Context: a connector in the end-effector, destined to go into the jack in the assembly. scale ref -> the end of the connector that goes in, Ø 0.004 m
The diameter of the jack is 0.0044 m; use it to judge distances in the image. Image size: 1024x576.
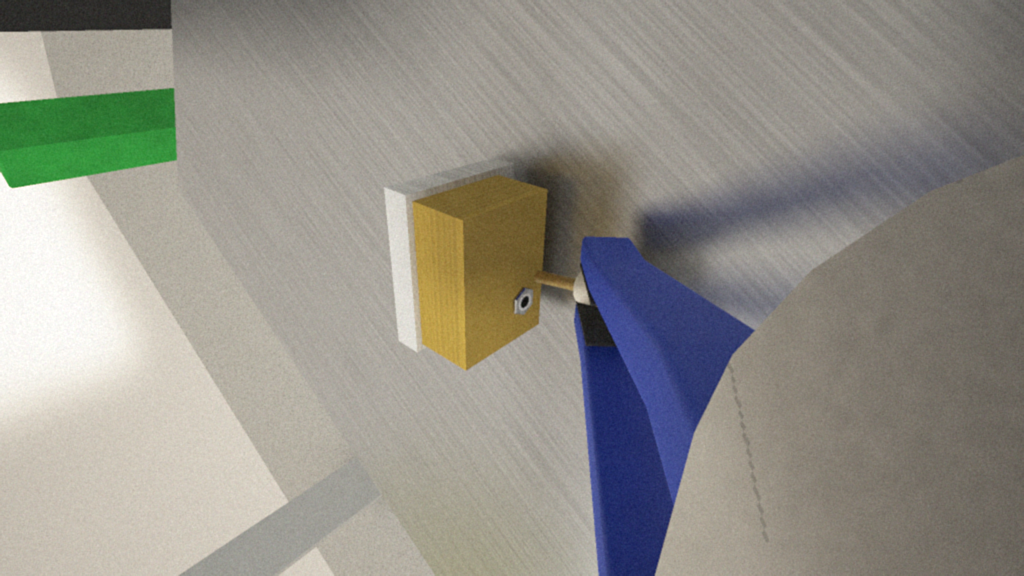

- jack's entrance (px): (524, 302)
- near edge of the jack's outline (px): (521, 300)
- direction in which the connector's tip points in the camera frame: [-0.75, -0.19, 0.64]
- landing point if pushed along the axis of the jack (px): (533, 274)
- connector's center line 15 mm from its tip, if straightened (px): (574, 291)
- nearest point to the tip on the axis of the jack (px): (528, 303)
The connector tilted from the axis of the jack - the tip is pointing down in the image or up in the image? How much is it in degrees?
down, 7.9°
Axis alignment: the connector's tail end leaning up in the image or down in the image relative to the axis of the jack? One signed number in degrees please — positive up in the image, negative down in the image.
7.9
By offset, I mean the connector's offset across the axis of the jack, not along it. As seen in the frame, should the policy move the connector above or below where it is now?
Below
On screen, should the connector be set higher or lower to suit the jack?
lower
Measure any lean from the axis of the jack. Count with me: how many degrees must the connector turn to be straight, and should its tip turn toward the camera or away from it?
5.7 degrees, toward the camera.
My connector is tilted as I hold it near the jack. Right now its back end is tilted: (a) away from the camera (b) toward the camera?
b
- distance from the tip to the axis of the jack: 0.0097 m
